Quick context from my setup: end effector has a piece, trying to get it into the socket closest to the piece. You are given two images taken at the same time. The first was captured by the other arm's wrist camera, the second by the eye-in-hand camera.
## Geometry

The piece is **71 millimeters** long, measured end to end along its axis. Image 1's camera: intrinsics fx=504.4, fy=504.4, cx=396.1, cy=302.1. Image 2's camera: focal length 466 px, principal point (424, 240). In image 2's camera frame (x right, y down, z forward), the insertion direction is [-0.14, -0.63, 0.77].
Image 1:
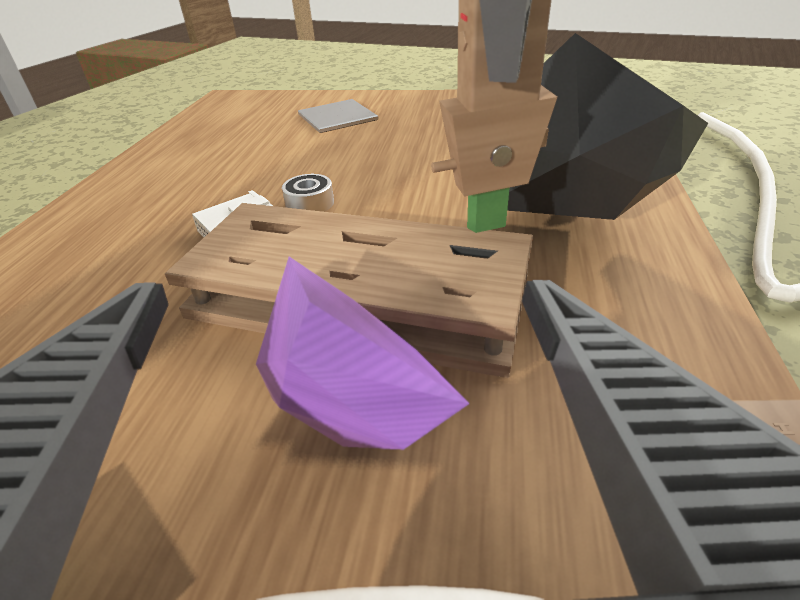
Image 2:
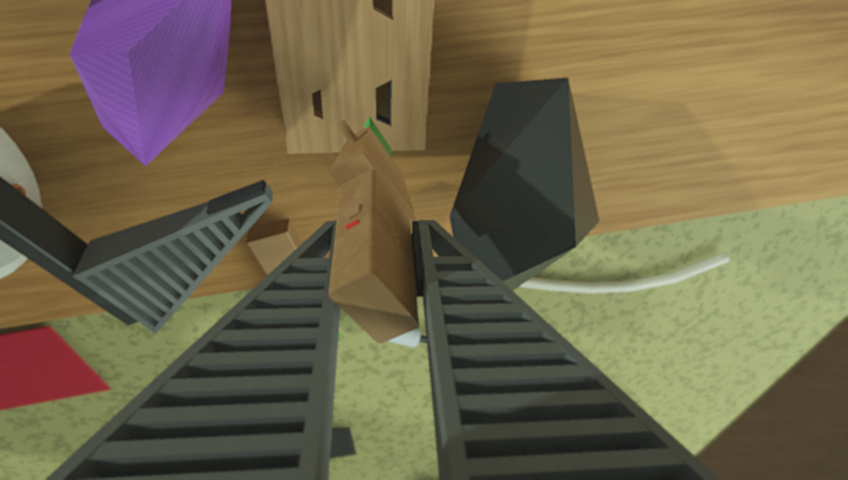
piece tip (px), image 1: (488, 227)
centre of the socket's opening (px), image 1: (472, 252)
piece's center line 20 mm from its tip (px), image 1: (493, 162)
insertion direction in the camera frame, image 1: [0.05, 0.77, 0.63]
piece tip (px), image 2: (376, 134)
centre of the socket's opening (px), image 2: (383, 104)
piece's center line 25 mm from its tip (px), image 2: (376, 178)
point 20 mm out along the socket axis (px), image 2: (389, 132)
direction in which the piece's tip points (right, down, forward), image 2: [-0.08, -0.63, 0.77]
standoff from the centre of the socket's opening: 11.1 mm
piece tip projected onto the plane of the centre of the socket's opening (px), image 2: (374, 118)
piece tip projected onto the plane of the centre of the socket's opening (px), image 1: (486, 259)

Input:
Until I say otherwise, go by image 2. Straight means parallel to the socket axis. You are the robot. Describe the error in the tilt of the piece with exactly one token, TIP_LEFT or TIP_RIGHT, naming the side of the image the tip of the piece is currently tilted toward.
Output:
TIP_RIGHT

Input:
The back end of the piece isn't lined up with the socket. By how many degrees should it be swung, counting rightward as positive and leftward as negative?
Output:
+4°

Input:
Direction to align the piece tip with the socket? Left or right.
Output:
right

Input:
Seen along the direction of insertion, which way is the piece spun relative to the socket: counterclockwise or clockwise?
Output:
It's spun counterclockwise.

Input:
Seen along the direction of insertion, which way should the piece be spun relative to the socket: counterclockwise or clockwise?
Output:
It should be spun clockwise.

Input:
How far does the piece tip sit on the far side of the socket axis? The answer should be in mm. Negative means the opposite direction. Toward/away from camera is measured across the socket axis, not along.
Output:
4.3

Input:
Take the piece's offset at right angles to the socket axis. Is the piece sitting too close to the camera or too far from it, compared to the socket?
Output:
Too far
